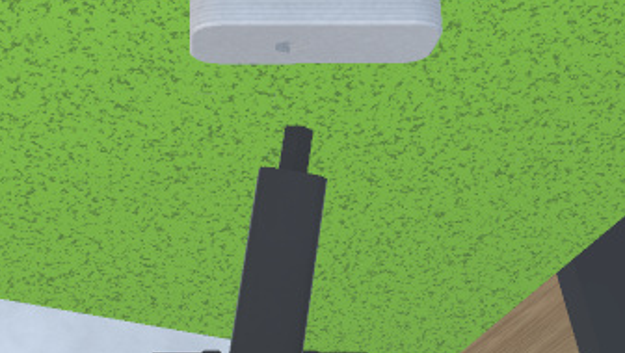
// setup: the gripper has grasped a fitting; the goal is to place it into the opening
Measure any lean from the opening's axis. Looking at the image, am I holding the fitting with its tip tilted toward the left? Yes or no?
No
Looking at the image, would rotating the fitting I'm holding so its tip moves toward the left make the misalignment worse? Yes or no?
No
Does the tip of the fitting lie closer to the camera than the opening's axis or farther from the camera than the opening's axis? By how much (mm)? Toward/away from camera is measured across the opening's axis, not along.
closer, 3 mm
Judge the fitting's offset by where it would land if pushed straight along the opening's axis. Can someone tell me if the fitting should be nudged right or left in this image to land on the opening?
It should be nudged left.
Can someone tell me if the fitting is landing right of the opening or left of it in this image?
It's landing right of it.
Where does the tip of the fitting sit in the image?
(298, 129)
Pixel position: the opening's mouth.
(291, 46)
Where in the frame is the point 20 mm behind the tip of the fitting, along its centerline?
(274, 290)
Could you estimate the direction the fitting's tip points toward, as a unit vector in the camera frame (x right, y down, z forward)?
[0.17, -0.92, 0.34]
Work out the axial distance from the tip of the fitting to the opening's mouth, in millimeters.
12 mm
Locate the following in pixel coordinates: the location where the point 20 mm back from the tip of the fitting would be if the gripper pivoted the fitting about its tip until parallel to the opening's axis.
(304, 292)
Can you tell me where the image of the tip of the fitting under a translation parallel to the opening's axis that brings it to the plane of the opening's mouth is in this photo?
(295, 39)
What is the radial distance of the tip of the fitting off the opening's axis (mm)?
3 mm
